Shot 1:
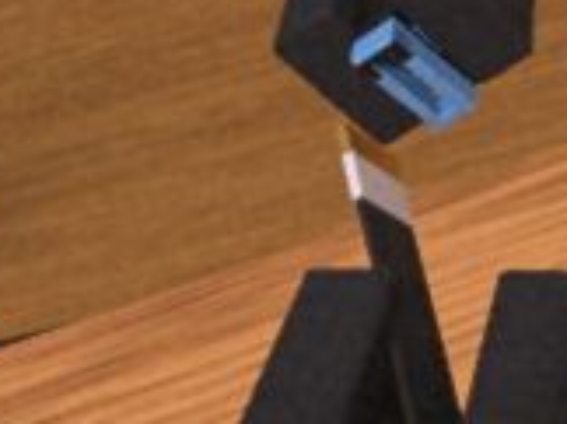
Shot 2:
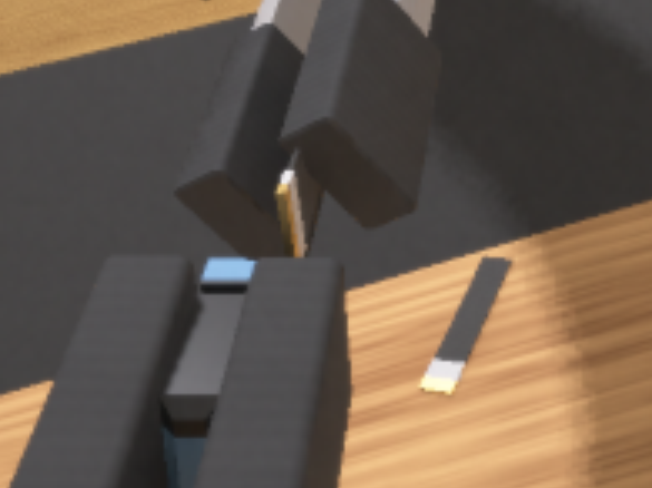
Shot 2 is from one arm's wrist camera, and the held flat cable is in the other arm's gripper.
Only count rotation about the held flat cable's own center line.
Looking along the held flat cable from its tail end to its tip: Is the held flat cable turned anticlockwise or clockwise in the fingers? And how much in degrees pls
anticlockwise, 22.3°
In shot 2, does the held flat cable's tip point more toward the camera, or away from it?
toward
